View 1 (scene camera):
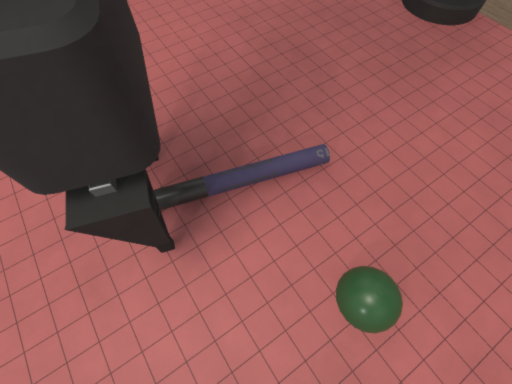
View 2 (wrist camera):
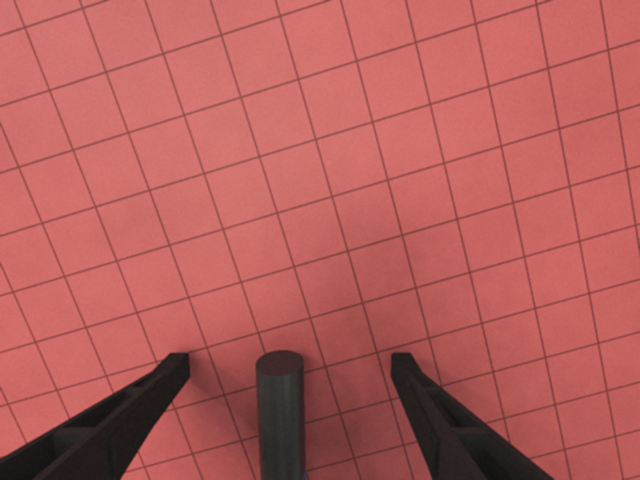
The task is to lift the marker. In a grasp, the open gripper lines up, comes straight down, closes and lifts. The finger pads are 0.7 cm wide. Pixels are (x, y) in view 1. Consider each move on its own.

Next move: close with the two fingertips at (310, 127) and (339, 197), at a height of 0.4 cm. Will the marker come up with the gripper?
Yes.

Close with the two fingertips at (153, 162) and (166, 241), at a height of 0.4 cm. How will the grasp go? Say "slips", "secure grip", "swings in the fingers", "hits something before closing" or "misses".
secure grip

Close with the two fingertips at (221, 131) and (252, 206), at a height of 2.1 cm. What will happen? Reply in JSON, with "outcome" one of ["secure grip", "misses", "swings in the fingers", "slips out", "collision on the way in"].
{"outcome": "misses"}

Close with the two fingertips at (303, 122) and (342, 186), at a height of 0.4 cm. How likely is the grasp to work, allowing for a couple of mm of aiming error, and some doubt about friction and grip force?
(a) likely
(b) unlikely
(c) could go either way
a

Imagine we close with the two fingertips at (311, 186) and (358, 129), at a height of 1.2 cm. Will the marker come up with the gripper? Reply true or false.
false

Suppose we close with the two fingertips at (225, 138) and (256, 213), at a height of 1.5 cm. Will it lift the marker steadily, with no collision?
No.

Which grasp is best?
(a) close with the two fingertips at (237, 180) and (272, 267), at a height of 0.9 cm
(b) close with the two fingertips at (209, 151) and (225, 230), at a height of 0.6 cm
(b)

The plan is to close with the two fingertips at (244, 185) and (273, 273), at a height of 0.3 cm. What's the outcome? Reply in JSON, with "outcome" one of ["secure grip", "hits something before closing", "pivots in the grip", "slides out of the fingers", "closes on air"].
{"outcome": "hits something before closing"}
